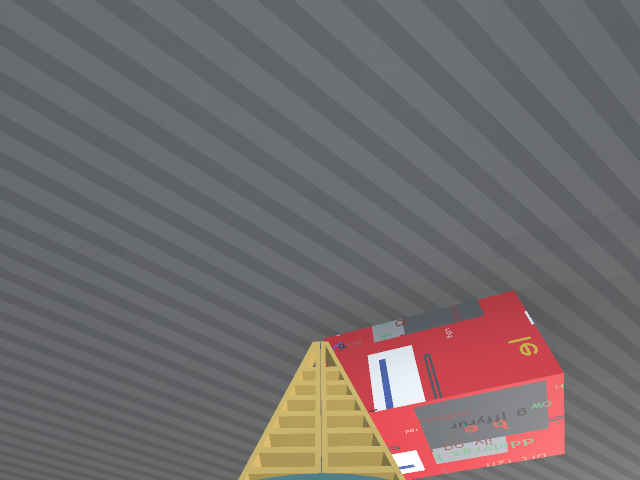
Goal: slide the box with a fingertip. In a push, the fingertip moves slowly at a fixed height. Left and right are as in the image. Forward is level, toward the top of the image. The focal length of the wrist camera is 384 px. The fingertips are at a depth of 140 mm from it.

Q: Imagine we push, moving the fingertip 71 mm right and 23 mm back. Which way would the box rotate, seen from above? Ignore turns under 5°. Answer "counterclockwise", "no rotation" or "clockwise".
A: clockwise

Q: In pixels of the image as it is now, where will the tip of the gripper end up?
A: (498, 385)

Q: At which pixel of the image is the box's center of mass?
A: (437, 393)

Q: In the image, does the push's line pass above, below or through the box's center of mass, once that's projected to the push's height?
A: Above it

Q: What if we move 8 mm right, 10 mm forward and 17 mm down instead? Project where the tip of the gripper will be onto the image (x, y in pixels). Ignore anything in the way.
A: (342, 296)

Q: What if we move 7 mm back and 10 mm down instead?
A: (320, 340)

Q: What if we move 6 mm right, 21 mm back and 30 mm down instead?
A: (333, 325)
